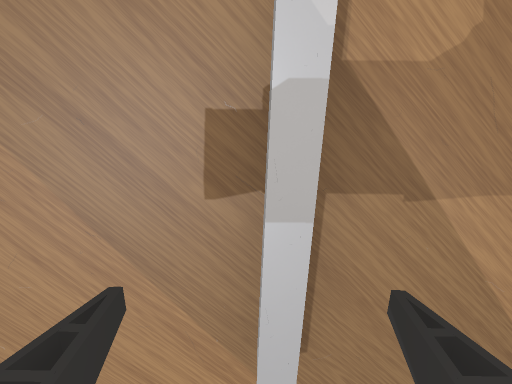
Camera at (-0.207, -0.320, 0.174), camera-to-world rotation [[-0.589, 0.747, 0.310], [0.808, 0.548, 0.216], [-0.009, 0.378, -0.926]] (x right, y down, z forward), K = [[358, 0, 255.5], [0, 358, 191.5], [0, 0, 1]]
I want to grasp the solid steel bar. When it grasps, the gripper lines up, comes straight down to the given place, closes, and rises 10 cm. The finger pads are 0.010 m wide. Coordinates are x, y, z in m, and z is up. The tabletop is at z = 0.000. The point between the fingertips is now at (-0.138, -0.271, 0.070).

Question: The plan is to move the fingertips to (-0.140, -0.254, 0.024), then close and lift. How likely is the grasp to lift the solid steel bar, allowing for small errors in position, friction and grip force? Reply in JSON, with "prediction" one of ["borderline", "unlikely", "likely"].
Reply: {"prediction": "borderline"}

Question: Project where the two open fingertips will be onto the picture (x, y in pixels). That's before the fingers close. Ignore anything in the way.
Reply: (189, 251) and (385, 253)

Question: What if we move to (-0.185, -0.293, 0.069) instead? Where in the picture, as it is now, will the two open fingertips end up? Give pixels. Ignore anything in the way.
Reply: (132, 162) and (441, 165)

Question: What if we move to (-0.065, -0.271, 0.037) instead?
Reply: (77, 352) and (264, 354)

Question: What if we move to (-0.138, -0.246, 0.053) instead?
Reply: (190, 300) and (418, 303)

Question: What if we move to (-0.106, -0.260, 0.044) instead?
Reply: (130, 319) and (336, 321)

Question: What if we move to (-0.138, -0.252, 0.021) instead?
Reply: (191, 252) and (383, 254)

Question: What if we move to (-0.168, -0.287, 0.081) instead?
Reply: (109, 230) and (431, 234)

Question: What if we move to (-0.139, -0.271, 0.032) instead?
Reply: (153, 244) and (361, 246)
